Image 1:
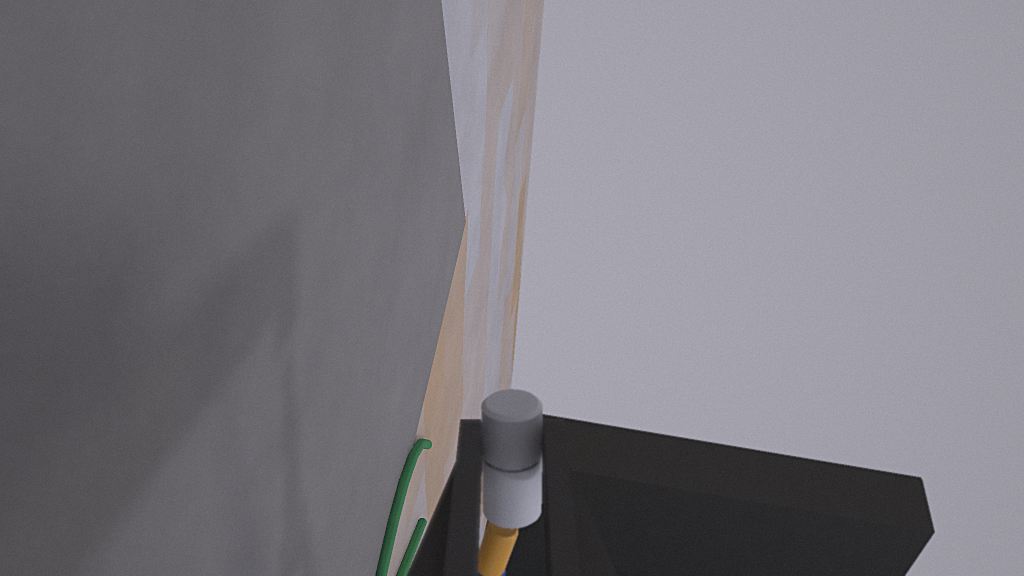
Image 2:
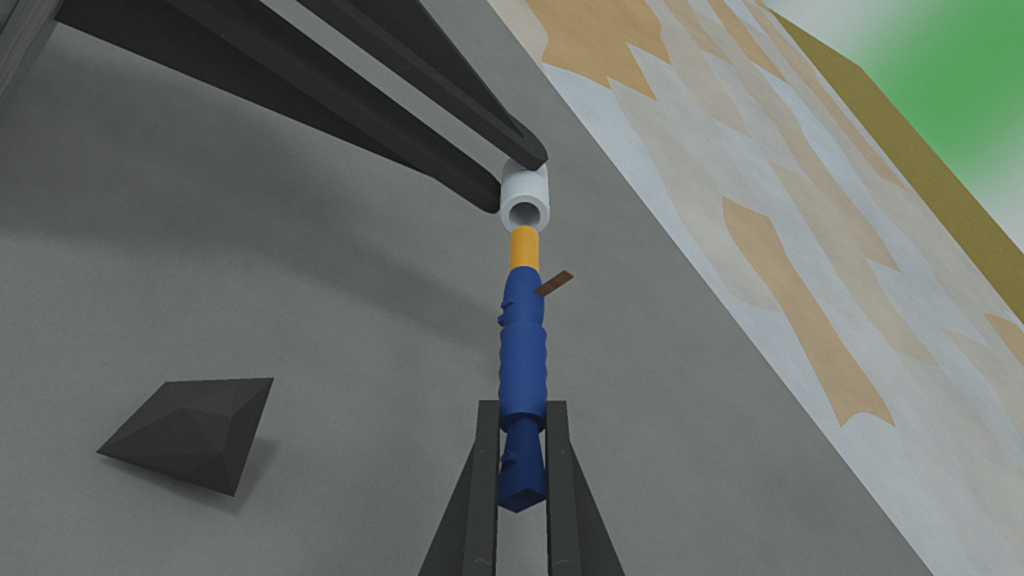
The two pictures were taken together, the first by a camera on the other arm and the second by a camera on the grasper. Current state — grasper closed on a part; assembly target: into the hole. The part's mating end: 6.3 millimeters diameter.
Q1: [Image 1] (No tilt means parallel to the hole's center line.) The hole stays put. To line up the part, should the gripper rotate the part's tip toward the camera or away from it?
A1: Rotate the tip 12° away from the camera.
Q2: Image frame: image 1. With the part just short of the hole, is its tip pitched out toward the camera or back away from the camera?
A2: Out toward the camera
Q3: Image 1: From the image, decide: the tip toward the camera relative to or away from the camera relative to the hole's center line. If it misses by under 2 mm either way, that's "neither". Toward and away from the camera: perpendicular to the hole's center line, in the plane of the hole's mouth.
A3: neither
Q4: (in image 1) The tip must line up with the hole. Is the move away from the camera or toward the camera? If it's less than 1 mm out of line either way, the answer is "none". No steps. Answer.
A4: toward
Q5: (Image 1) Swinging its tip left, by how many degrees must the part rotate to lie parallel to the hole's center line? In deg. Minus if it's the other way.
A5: 14
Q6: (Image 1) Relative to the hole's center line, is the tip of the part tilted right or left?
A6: right
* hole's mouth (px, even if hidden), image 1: x=511, y=511
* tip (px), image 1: x=503, y=526
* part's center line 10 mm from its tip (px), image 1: x=492, y=558
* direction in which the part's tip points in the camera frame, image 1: [0.24, -0.80, -0.55]
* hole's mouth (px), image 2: x=524, y=216
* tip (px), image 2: x=524, y=234
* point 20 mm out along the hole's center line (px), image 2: x=524, y=260
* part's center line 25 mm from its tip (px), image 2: x=523, y=323
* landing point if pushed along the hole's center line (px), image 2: x=524, y=224
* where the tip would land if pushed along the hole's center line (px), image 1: x=503, y=506
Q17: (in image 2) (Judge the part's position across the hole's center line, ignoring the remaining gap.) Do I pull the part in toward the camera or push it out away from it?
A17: Pull it in toward the camera, 2 mm.
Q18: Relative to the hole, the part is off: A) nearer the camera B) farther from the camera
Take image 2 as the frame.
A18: B
